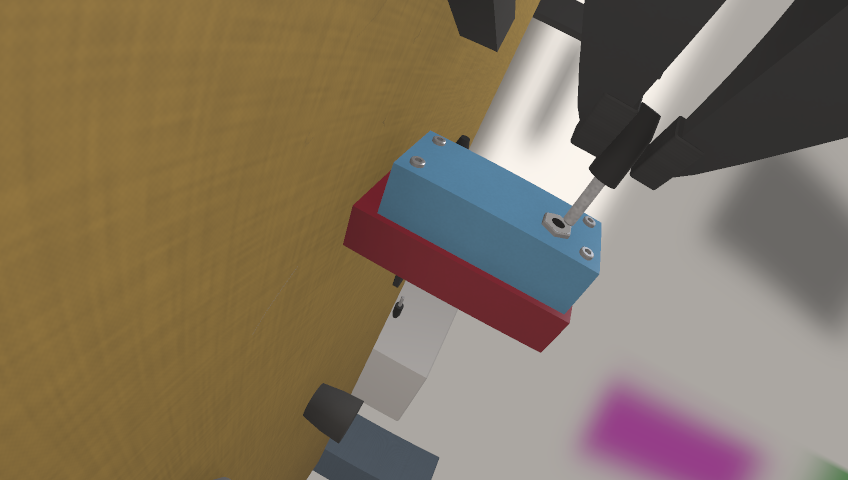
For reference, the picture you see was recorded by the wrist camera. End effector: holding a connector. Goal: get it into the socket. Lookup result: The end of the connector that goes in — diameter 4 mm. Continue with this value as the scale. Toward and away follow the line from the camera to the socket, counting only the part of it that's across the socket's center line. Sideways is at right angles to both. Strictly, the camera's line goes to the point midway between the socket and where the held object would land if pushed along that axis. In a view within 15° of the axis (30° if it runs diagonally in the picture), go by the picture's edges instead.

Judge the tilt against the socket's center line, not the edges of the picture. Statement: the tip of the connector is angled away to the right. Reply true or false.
false
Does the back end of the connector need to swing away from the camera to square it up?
No
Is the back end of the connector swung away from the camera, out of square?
Yes
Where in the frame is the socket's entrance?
[558, 223]
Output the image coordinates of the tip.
[567, 222]
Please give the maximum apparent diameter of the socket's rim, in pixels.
15 px
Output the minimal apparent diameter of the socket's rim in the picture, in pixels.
7 px
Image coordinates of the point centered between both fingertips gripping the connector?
[616, 157]
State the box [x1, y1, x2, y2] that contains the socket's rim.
[551, 217, 564, 228]
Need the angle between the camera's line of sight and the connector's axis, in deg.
68 degrees
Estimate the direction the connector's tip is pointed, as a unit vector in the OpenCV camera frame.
[-0.41, 0.70, 0.59]
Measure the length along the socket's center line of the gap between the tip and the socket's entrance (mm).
2.2 mm
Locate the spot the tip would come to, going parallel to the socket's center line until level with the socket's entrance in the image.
[563, 227]
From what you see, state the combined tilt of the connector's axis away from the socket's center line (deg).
7 degrees
